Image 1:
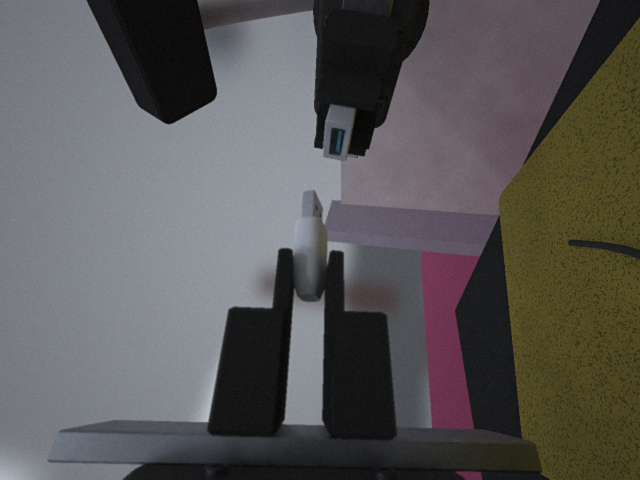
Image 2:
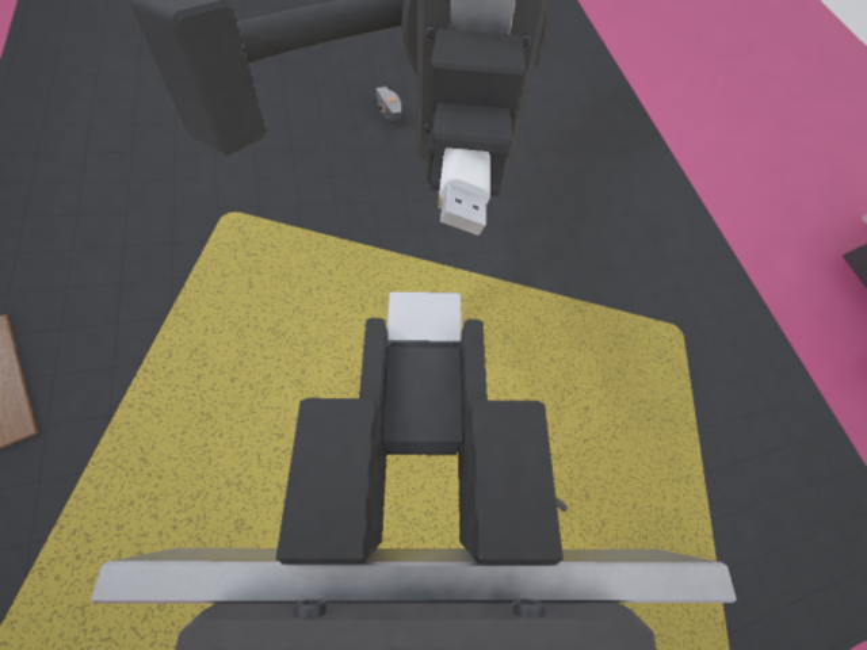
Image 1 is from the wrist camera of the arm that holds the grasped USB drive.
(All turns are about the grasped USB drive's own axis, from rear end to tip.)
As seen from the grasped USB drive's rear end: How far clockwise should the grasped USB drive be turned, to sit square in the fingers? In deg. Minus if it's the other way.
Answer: 18
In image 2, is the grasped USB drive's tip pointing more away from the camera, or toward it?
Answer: toward
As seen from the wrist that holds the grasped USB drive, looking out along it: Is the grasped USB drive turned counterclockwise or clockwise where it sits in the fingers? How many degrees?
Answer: counterclockwise, 18°
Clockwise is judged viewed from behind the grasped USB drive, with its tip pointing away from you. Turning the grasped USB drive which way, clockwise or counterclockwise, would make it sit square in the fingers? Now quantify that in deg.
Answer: clockwise, 18°
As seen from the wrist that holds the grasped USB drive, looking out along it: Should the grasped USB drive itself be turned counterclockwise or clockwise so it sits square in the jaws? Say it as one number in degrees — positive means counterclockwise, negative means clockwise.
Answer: -18
